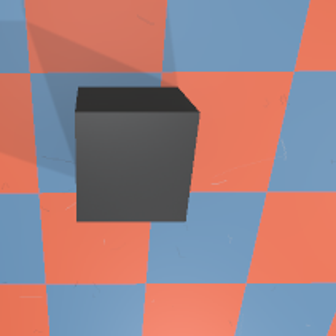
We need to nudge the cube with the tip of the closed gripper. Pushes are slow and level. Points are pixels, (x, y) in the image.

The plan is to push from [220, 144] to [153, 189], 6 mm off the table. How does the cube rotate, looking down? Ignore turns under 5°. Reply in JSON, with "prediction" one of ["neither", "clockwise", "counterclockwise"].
{"prediction": "clockwise"}
